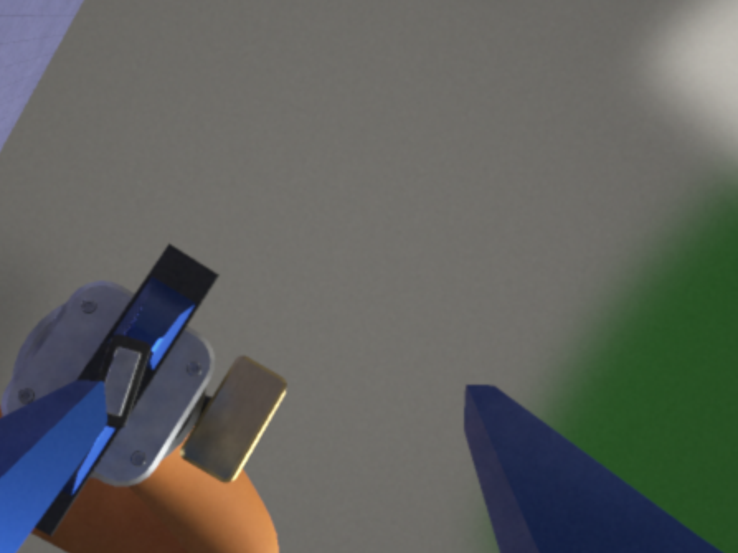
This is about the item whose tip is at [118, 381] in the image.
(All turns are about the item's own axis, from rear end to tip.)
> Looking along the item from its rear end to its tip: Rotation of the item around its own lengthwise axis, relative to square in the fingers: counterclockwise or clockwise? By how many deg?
15° clockwise
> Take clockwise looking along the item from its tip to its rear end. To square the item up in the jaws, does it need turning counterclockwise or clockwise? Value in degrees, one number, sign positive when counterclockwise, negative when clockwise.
-15
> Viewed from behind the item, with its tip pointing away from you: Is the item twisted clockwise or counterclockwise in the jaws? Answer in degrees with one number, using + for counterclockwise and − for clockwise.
-15
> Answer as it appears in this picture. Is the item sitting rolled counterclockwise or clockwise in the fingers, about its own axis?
Counterclockwise
